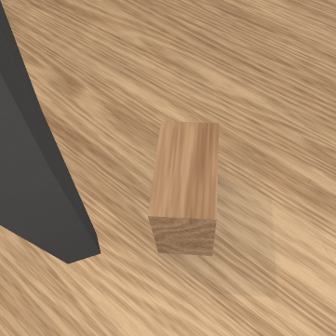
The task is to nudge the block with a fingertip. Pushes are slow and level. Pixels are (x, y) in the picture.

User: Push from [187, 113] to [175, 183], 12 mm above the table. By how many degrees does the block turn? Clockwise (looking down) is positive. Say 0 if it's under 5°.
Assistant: -23
